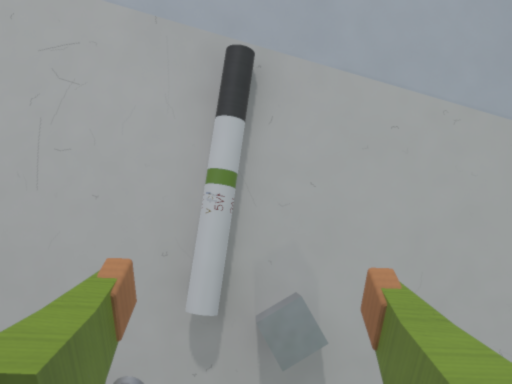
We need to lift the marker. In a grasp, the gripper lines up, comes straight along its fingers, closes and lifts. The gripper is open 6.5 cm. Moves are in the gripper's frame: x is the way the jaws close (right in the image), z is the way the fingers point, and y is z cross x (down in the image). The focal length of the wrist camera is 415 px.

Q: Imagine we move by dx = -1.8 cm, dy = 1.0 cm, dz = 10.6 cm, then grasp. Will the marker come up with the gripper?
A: Yes

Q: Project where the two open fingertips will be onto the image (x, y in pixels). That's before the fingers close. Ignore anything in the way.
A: [158, 168] and [282, 173]
